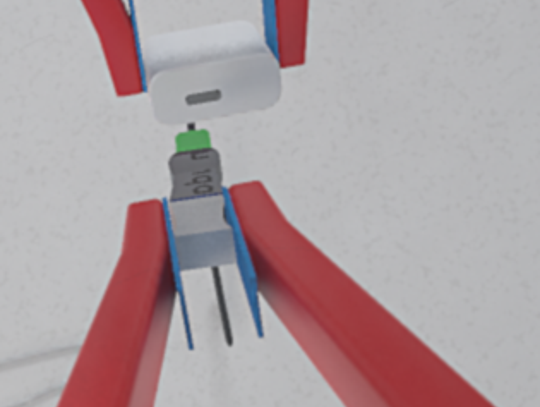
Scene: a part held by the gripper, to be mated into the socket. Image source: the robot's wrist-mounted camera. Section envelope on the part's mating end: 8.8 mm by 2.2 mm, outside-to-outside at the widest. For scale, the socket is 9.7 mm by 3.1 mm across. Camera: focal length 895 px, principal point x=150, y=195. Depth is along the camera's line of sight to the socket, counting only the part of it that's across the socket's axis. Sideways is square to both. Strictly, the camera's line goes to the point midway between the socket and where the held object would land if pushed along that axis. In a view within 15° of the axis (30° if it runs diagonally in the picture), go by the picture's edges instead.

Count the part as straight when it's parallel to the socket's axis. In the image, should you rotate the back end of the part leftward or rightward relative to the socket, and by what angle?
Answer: Rightward, 6°

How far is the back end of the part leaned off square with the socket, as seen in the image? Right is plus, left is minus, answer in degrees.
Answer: -6°

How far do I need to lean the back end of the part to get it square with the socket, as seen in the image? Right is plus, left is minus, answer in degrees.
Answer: 6°

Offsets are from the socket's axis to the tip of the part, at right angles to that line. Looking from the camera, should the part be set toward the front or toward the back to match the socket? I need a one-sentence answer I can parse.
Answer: It should be set toward the front.

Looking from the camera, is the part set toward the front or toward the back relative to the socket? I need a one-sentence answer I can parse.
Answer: It is set toward the back.

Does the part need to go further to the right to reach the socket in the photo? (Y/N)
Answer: Y

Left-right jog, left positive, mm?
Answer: -6 mm
